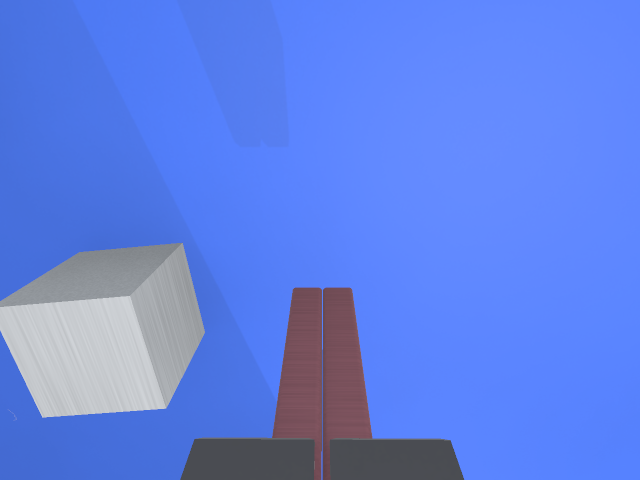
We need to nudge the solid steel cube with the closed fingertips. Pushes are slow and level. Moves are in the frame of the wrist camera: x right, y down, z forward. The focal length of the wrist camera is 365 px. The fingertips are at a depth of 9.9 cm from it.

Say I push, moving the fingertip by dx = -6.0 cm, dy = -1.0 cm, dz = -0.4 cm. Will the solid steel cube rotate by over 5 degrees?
Yes.

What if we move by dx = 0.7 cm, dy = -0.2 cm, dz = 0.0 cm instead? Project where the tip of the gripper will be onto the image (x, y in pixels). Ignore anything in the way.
[348, 314]

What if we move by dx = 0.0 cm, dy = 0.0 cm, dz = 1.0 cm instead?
[322, 314]
